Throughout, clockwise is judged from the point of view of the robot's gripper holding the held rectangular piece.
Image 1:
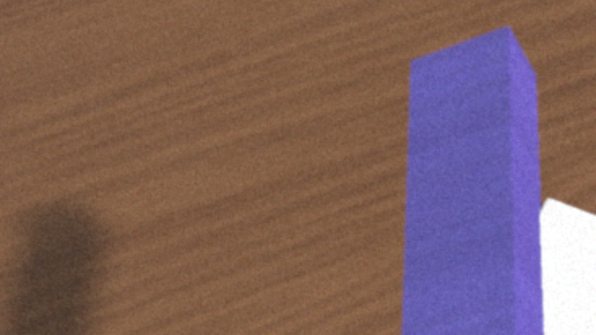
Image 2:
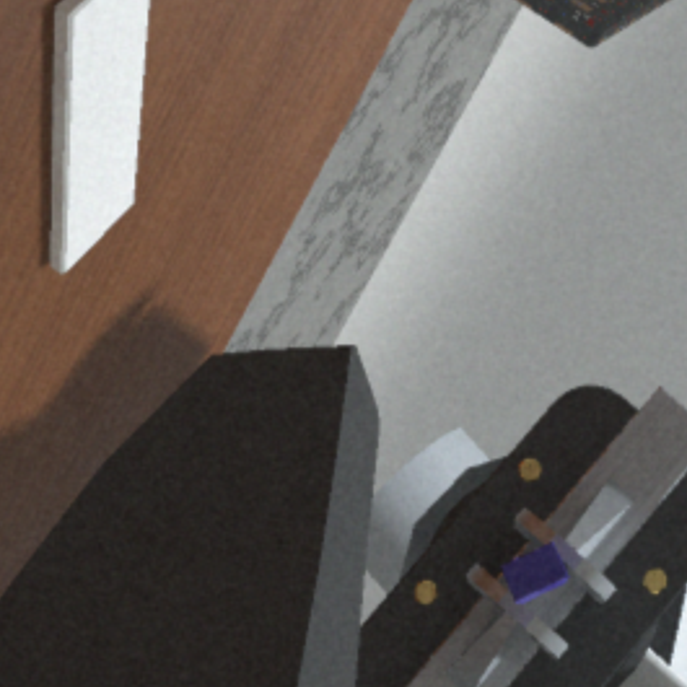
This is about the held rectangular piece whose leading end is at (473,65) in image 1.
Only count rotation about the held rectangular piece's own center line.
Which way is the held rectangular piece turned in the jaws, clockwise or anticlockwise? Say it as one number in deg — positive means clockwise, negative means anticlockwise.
-25
